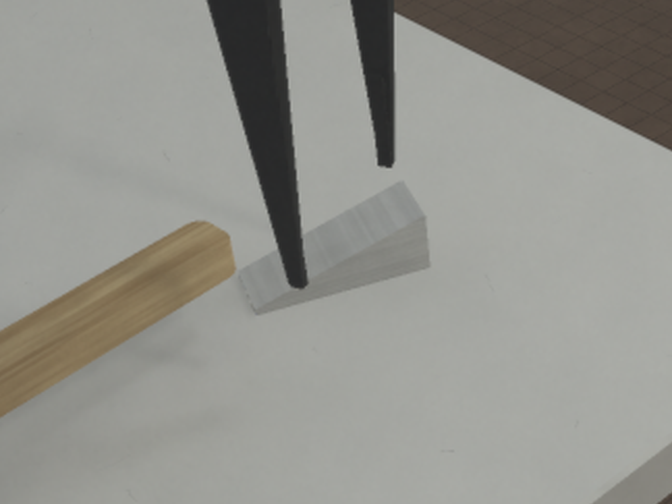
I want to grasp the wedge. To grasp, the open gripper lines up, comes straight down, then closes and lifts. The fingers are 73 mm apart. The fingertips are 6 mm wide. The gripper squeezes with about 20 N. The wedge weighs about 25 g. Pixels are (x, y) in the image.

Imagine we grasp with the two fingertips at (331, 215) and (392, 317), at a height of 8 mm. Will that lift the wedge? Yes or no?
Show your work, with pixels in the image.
Way in: clear.
The fingers overlap it by 10 mm from their tips.
Width at the pads: 26 mm
Once gripped, the pads press on it head-on.
Weight: about 25 g
Center of mass: (355, 248), 1 mm horizontally from the middle of where it's gripped
The pads can hold that.
Answer: Yes
